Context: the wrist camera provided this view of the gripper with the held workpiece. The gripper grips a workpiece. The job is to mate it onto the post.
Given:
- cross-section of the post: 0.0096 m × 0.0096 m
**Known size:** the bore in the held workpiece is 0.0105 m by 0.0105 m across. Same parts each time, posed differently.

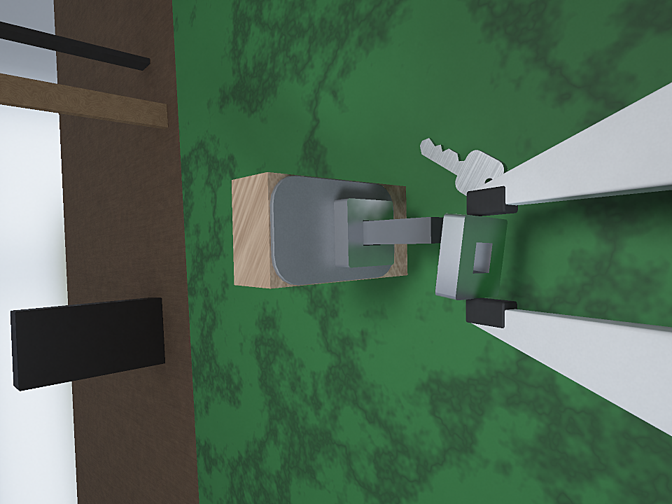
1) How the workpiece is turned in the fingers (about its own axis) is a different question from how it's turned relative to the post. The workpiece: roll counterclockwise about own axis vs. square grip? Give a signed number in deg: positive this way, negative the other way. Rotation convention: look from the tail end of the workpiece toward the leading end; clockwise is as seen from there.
0

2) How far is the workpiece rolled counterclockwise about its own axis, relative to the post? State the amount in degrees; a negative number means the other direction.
-2

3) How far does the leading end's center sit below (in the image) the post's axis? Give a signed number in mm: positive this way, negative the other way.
9.1

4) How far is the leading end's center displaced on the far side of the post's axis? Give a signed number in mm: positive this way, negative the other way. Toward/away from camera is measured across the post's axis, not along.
0.7

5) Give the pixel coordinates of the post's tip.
(438, 230)

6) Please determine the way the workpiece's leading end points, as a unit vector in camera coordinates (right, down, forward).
[-0.67, -0.12, 0.73]

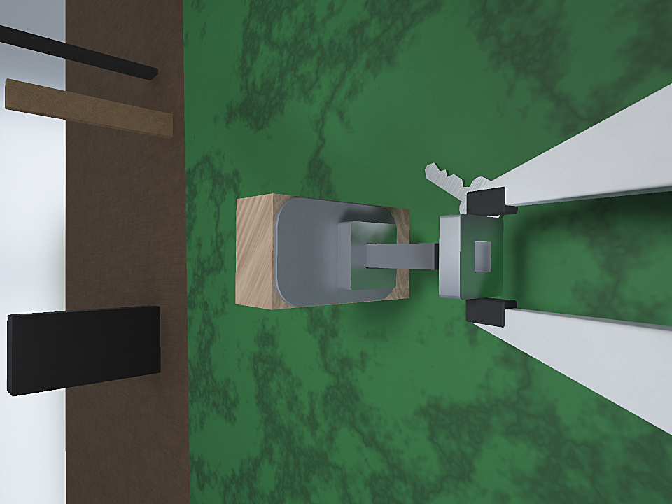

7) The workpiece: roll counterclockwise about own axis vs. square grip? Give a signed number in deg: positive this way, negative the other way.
0

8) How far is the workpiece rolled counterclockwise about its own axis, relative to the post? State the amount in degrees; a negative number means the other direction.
0

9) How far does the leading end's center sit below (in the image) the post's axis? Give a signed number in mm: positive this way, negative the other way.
0.0

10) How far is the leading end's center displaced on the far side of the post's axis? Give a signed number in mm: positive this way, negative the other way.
0.0

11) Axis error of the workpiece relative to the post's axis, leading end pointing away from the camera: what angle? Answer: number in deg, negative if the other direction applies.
0

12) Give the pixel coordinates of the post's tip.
(442, 256)

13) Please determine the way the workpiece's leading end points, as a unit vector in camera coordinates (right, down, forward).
[-0.67, 0.00, 0.74]

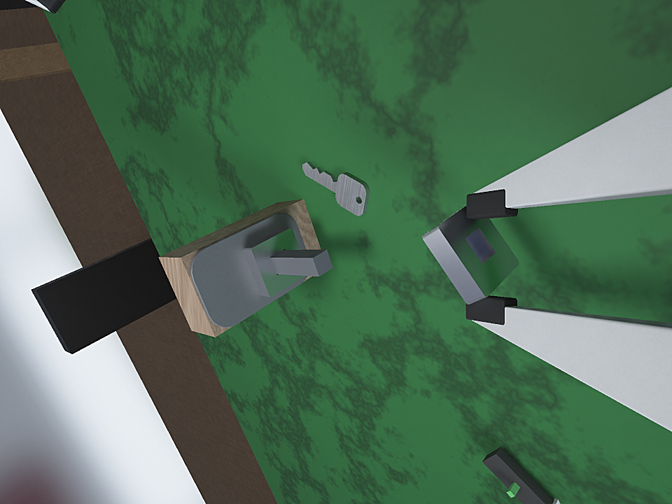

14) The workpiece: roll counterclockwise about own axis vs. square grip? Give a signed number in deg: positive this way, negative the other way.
26

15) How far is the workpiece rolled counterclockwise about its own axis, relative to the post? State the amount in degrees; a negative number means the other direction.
-1

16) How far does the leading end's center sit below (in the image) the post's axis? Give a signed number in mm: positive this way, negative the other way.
-4.1

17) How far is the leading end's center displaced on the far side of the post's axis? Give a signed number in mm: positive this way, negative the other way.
0.7

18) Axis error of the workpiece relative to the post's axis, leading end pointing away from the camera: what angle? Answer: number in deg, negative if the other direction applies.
8

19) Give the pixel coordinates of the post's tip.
(323, 263)

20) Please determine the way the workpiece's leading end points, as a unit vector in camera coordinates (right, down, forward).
[-0.53, 0.40, 0.75]

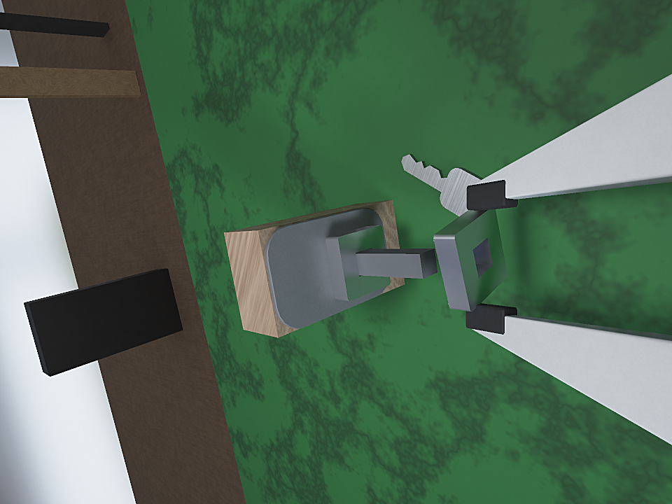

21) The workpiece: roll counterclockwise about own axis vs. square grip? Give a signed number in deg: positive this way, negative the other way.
25

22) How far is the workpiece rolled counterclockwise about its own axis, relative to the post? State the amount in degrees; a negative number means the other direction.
11

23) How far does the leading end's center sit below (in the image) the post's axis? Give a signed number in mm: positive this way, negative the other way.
-2.6

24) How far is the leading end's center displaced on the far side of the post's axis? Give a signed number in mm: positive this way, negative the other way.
-3.0

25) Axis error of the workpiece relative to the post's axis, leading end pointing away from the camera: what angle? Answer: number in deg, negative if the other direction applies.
-1

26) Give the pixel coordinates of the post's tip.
(428, 263)

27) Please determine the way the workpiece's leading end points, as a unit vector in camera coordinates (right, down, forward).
[-0.69, -0.03, 0.72]

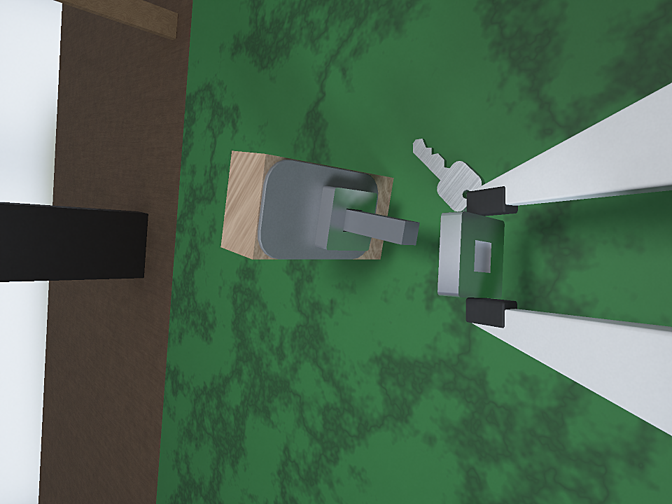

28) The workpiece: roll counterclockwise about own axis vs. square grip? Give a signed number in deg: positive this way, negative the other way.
-4

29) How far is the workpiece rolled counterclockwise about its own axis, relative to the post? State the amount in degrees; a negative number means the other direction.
-4

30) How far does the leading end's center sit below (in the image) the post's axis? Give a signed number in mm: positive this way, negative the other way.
4.2

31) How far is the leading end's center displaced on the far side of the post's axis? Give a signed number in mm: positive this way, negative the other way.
-6.7

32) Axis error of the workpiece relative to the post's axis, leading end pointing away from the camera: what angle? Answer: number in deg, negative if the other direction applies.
3

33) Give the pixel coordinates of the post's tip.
(410, 233)

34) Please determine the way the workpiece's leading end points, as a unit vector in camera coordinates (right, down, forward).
[-0.67, 0.00, 0.74]

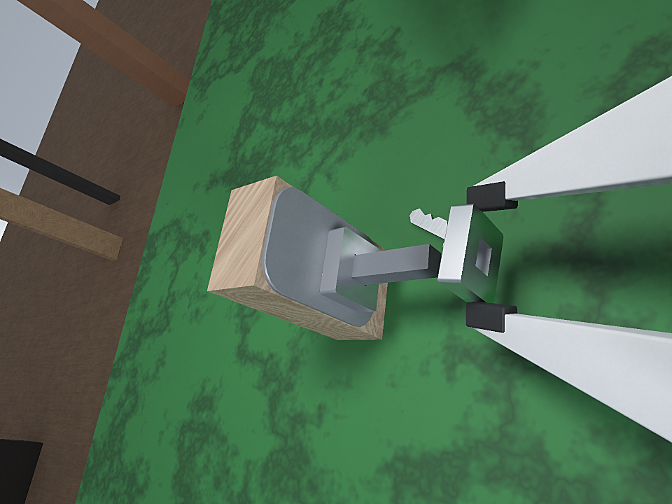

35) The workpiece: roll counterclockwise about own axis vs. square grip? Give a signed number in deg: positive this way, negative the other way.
-21

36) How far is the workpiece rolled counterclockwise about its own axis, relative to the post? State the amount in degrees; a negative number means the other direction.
0

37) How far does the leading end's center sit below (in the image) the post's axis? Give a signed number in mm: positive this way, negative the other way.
-0.2

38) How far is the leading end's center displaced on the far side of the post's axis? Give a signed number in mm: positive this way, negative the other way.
0.0

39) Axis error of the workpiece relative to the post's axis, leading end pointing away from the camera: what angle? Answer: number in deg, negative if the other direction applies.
3

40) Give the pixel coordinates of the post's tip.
(434, 260)

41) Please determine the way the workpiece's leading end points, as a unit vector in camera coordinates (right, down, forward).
[-0.76, 0.01, 0.65]
